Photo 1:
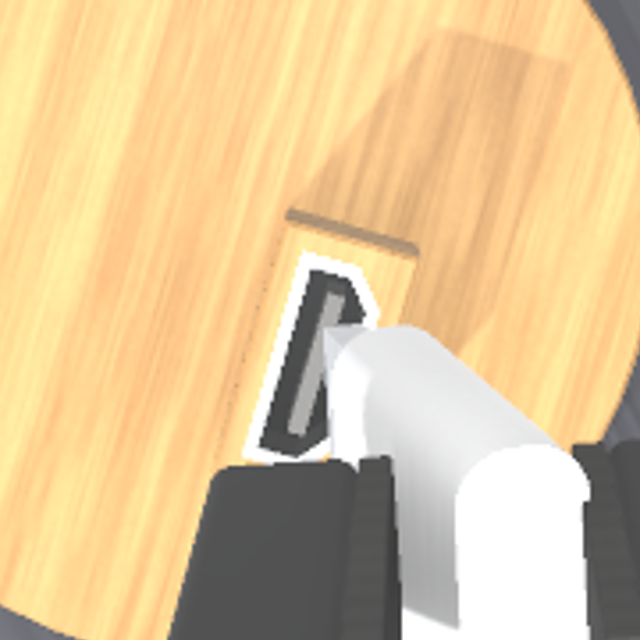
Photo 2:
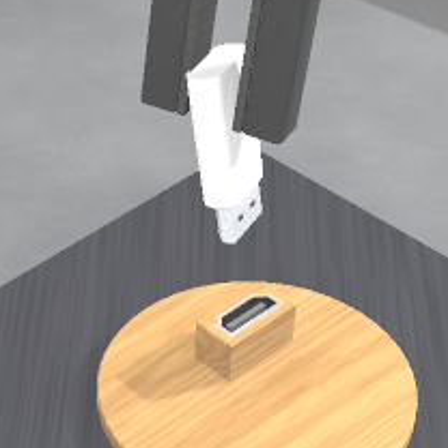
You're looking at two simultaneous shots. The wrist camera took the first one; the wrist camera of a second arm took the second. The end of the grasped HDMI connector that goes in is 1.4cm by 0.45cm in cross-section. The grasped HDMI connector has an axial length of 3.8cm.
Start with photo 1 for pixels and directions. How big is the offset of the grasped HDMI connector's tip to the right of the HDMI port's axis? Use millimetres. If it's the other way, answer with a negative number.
3.2
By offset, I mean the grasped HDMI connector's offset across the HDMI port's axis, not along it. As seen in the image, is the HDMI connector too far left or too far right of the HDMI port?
Too far right
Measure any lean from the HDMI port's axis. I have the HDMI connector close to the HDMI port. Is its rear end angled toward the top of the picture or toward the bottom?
Bottom
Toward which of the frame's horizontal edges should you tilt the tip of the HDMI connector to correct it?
Toward the bottom edge
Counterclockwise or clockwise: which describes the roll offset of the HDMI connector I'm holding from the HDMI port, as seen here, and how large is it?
Counterclockwise, 20°.
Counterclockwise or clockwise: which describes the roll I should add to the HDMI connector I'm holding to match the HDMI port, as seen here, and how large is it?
Clockwise, 20°.
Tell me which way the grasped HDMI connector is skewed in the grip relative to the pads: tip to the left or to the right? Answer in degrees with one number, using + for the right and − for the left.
-15
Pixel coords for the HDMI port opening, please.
(316, 366)
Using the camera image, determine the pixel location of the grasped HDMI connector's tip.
(360, 423)
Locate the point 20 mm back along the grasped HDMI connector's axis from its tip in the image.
(437, 507)
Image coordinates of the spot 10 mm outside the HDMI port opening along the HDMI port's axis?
(314, 386)
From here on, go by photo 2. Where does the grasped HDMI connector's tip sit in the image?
(239, 227)
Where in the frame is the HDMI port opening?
(246, 312)
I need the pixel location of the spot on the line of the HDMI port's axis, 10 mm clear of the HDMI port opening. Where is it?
(248, 278)
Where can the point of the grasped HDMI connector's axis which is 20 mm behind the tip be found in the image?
(228, 143)
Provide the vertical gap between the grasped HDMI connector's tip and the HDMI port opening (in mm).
23.0
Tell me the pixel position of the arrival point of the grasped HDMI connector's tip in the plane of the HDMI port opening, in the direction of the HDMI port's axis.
(234, 306)
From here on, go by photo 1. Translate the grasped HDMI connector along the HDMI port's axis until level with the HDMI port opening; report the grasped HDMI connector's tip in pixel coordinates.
(357, 371)
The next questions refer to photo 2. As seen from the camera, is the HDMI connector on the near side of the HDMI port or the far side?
far
